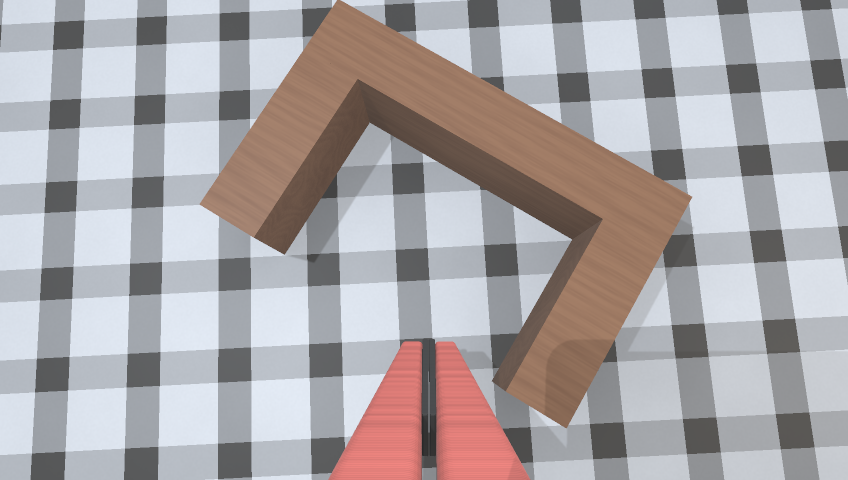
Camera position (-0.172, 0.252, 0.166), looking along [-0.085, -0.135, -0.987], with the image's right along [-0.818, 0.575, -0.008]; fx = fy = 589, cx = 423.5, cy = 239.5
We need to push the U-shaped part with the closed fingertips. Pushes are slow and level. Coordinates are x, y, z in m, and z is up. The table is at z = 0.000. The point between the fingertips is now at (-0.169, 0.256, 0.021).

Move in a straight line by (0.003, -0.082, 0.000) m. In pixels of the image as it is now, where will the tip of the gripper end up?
(237, 101)

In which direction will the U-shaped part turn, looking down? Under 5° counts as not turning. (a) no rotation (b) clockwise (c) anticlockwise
b

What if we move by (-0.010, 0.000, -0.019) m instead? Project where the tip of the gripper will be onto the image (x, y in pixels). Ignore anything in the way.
(457, 335)

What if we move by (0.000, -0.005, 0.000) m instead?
(416, 341)
